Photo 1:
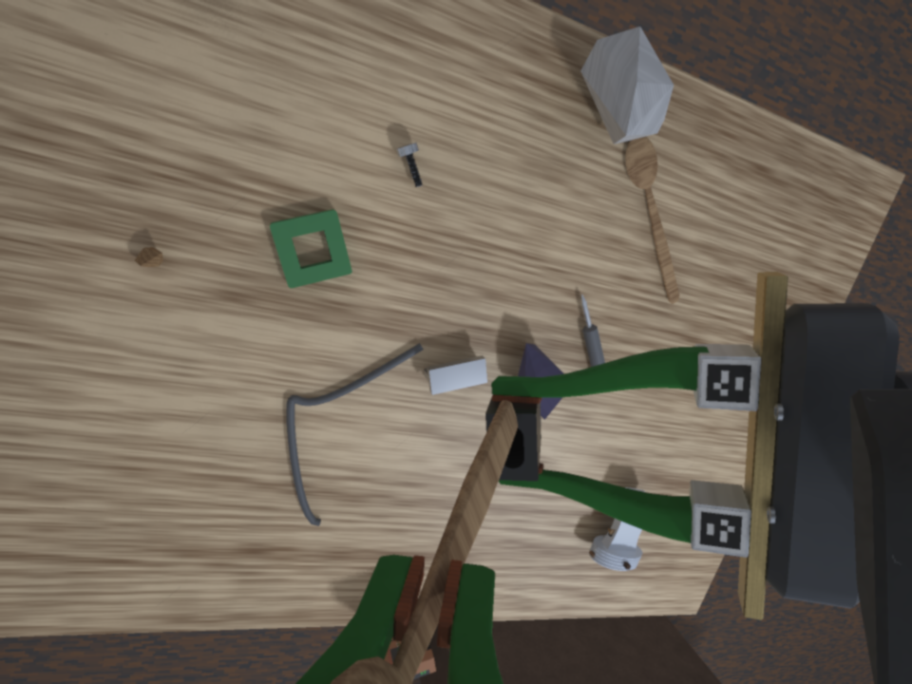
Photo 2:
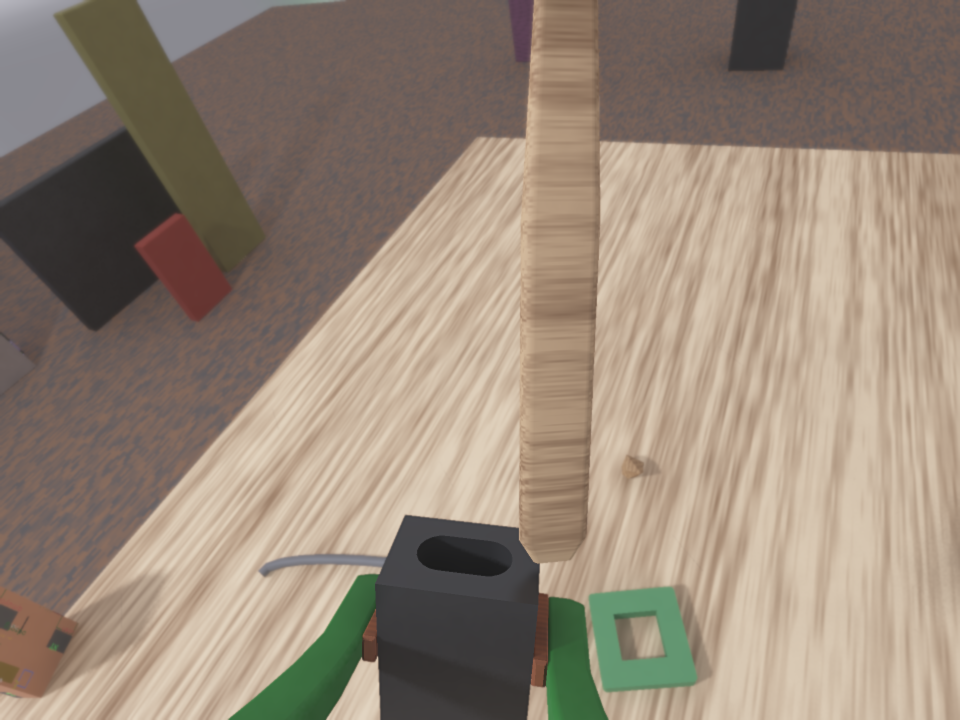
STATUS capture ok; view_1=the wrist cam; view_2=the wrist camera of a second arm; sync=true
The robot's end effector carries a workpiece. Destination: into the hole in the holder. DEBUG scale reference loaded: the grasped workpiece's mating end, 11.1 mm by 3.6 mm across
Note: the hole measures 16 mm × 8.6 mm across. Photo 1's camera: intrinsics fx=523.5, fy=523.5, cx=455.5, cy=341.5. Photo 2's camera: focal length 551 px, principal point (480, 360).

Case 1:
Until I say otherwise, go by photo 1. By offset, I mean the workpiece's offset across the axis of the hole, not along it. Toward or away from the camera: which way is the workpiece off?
Toward the camera
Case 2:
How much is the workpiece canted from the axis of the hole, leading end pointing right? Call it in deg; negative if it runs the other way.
4
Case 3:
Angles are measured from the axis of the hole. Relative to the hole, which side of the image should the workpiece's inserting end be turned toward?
Left
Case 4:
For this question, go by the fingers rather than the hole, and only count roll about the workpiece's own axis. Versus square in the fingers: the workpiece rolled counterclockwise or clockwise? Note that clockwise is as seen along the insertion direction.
counterclockwise
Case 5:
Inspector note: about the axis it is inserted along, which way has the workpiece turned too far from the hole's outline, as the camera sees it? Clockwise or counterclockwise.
counterclockwise
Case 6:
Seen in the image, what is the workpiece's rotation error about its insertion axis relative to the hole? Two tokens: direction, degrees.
anticlockwise 16
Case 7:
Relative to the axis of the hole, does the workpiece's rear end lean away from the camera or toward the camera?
away
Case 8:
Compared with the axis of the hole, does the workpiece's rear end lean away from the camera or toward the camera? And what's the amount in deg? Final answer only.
5° away
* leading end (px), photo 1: (510, 410)
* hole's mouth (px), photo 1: (511, 447)
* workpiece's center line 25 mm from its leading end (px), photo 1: (497, 443)
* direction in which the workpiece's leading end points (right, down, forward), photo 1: [0.26, -0.28, 0.93]
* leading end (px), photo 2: (552, 558)
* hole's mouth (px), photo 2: (464, 555)
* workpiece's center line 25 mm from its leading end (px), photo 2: (555, 413)
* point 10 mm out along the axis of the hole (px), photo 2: (466, 504)
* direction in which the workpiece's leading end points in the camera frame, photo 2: [0.01, 0.96, 0.27]
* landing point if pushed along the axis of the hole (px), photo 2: (551, 566)
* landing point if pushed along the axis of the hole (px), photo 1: (511, 408)
